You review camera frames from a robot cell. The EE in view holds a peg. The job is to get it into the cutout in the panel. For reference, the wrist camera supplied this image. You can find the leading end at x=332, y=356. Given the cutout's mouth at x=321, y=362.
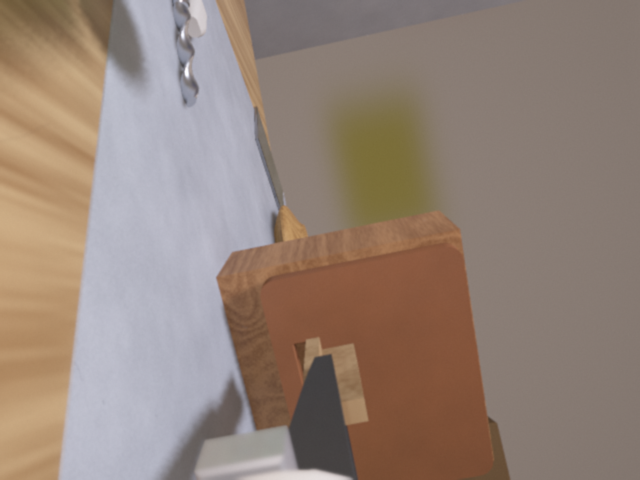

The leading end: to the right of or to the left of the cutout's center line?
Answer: Right
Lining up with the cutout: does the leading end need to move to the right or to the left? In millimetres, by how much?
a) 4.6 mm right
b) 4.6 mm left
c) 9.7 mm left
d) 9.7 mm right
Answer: b
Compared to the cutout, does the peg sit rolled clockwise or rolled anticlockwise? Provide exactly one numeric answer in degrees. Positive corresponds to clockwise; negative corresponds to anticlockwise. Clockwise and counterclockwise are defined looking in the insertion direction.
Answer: 0
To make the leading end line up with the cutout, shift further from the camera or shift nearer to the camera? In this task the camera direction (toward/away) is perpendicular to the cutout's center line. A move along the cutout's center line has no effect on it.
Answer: Further
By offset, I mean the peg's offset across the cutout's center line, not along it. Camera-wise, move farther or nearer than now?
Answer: Farther
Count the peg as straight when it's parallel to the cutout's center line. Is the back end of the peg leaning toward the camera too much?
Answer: Yes
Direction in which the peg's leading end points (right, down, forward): [0.00, -0.14, 0.99]
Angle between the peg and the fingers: 6 degrees
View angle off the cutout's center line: 27 degrees
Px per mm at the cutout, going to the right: 2.3
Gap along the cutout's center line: 18.0 mm
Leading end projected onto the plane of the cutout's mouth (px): x=332, y=337
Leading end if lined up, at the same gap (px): x=321, y=382
